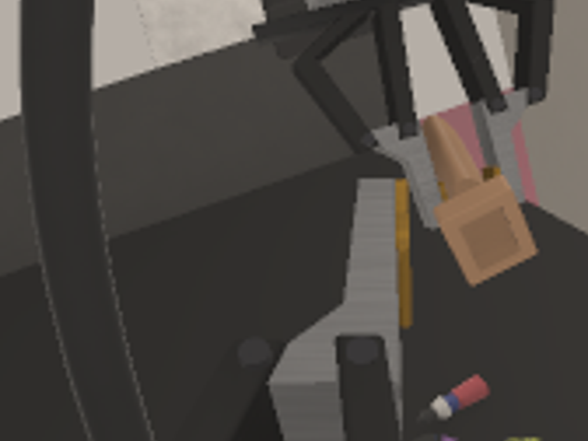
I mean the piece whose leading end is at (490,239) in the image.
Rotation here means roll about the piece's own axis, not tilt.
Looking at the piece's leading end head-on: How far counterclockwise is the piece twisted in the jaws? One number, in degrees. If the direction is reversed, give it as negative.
+13.5
